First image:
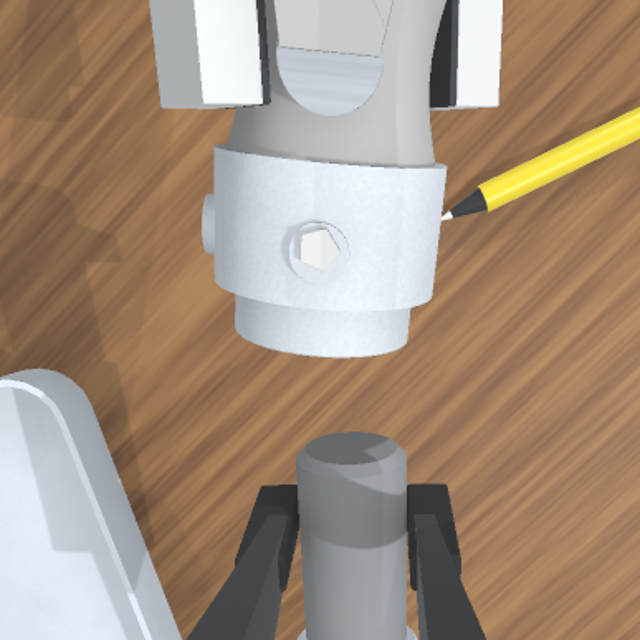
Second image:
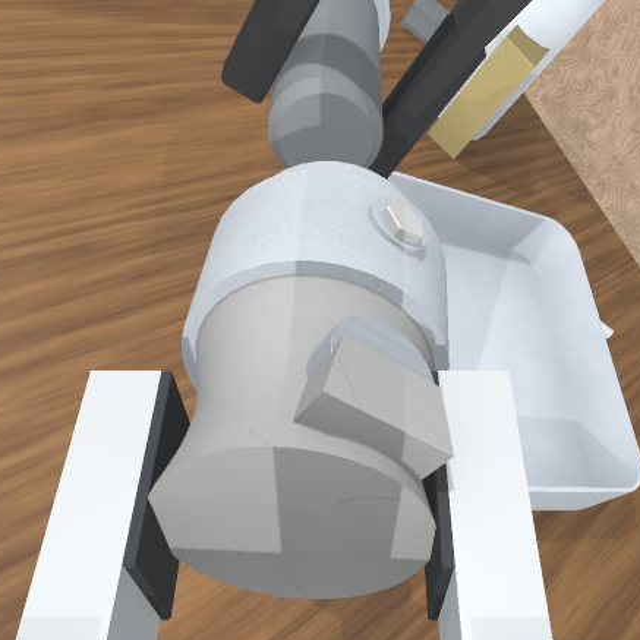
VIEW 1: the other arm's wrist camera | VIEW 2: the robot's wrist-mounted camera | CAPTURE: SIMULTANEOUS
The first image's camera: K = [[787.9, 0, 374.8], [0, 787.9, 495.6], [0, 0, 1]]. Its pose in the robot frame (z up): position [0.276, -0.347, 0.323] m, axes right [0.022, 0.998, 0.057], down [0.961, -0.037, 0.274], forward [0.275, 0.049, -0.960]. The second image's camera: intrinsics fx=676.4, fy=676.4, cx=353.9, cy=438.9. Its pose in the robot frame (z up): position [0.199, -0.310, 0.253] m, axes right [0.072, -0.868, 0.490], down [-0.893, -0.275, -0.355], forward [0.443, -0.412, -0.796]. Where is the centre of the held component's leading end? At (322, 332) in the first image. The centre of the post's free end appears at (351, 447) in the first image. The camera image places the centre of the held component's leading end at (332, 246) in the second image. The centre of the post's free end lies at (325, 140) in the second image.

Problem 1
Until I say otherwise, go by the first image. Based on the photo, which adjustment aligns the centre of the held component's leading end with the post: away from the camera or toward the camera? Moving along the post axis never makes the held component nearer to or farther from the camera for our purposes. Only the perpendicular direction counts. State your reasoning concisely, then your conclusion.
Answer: The first image: leading end at (322, 332), post at (351, 447)
The second image: leading end at (332, 246), post at (325, 140)
Let g be the gap along the axis, d the offset away from the first image's camera, and s the offset to the right in the first image
s ≈ -5.0 mm
In the first image it looks 23.0 mm out along the axis: 0.93 g + 0.36 d + 0.01 s = 23.0
In the second image it looks 18.1 mm out along the axis: 0.54 g + 0.76 d - 0.37 s = 18.1
Solving: g = 22.8 mm, d = 5.2 mm
So: Toward
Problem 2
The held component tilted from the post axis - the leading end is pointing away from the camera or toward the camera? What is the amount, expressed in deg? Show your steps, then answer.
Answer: If it were straight, the held component would be seen about 77° from end-on
It's seen about 75° from end-on
Its rear end leans 77 - 75 = 2° toward the camera, so its leading end points away from the camera
So: Away, 2 degrees
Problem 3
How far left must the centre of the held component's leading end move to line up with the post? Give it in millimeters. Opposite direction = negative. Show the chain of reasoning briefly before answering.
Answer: Leading end at (322, 332), post at (351, 447)
Gap along the axis ≈ 22.5 mm
Pushed straight on, it lands at (326, 438)
Its miss has a component of 24.3 px left
Scale that way ≈ 4.81 px/mm
Offset = 24.3 / 4.81 = 5.1 mm
So: -5.1
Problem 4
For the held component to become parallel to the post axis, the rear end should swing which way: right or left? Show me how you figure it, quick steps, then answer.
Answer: Leading end at (322, 332)
50 mm back along its center line: (338, 45)
If it were straight, that would be at (310, 44)
The difference has a component of 28.3 px right
At about 5.81 px/mm, that's 28.3 / 5.81 = 4.9 mm
Its rear end leans asin(4.9 / 50) = 6° that way, so its leading end points left
So: Left
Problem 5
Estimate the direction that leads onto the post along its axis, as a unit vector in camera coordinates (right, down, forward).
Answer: [0.01, 0.91, 0.41]
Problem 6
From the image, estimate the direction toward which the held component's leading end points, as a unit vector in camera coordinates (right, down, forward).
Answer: [-0.09, 0.89, 0.44]
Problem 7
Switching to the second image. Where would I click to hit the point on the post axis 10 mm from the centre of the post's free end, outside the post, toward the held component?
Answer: (324, 171)
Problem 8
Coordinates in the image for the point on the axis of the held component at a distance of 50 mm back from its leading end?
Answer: (302, 458)
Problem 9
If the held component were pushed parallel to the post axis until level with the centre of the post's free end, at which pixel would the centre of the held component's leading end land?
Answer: (334, 172)
